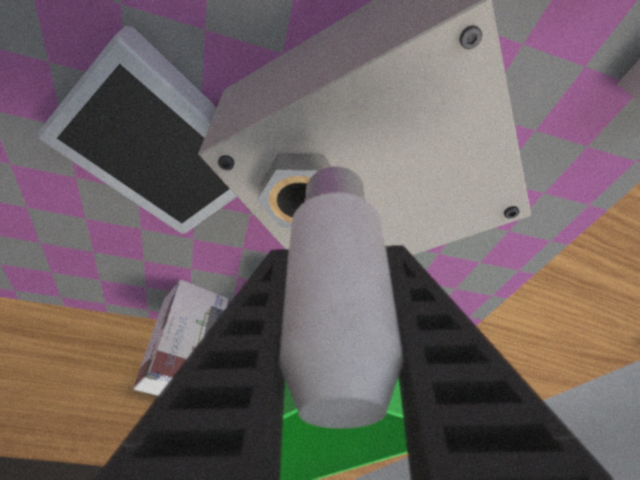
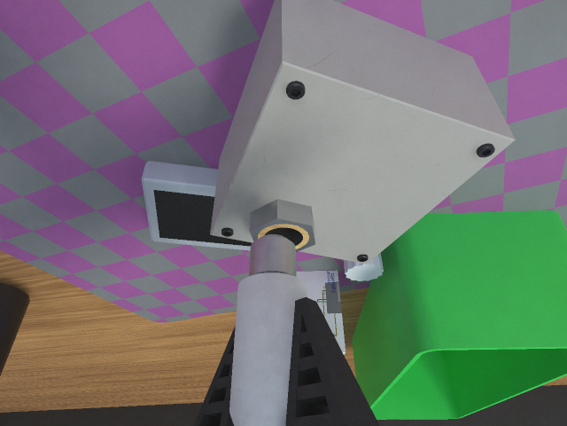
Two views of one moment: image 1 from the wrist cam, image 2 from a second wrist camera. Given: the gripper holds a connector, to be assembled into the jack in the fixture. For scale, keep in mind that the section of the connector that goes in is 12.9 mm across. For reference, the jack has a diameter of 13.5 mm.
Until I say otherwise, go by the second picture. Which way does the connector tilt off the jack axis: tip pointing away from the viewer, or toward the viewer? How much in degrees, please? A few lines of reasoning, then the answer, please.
If it were straight, the connector would be seen about 59° from end-on
It's seen about 59° from end-on
Its rear end leans 59 - 59 = 0°
So: 0°
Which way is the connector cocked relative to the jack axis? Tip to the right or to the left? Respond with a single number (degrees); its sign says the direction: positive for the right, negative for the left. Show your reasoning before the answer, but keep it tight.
Tip at (273, 242)
30 mm back along its center line: (271, 350)
If it were straight, that would be at (271, 350)
The difference has a component of 0.0 px to the left
At about 4.15 px/mm, that's 0.0 / 4.15 = 0.0 mm
Its rear end leans asin(0.0 / 30) = 0° that way
So: 0
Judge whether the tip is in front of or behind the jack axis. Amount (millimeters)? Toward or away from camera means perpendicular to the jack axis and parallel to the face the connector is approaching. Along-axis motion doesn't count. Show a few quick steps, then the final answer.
The second picture: tip at (273, 242), jack at (283, 238)
The first picture: tip at (334, 185), jack at (300, 201)
Let g be the gap along the axis, d the offset away from the second picture's camera, and s the offset to the right in the second picture
s ≈ -3.2 mm
In the second picture it looks 1.3 mm out along the axis: 0.85 g + 0.52 d + 0.01 s = 1.3
In the first picture it looks 7.5 mm across the axis (right is positive): -0.59 d + 0.81 s = 7.5
Solving: g = 12.0 mm, d = -17.1 mm
So: 17.1 mm in front
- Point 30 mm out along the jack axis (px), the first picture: (295, 288)
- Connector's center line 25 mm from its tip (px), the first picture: (337, 270)
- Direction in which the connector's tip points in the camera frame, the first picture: [0.00, -0.73, 0.68]
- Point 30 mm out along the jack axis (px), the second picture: (283, 324)
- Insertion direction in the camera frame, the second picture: [0.00, -0.81, 0.58]
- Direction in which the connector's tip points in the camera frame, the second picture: [0.00, -0.81, 0.58]
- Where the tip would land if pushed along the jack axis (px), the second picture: (273, 208)
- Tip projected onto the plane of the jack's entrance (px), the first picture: (333, 155)
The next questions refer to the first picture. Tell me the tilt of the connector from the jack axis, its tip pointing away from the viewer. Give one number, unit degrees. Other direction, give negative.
0
